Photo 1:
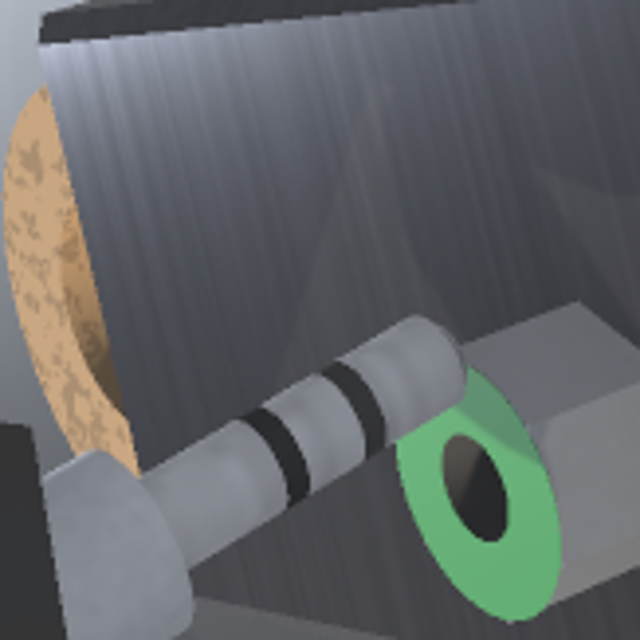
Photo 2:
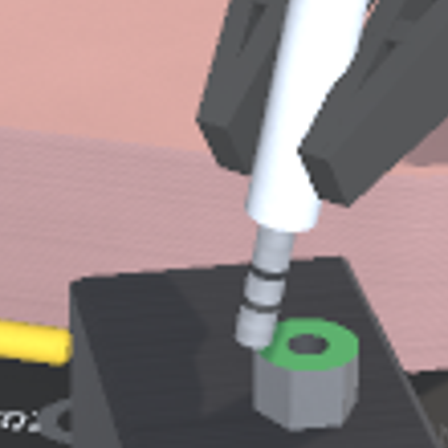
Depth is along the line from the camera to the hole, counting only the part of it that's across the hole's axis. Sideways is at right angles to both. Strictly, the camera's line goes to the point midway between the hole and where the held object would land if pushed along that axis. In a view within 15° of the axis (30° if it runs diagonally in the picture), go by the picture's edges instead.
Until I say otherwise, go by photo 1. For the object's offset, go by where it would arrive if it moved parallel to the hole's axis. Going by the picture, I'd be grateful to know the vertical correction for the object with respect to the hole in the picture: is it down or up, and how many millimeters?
Down, 4.8 mm
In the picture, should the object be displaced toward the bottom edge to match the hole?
Yes
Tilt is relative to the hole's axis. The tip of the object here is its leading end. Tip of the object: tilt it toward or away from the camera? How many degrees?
Away, 5°
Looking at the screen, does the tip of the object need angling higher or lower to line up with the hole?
Lower
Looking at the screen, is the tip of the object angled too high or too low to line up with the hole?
Too high
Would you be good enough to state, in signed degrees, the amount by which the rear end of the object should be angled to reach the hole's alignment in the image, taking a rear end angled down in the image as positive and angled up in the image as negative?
-9°
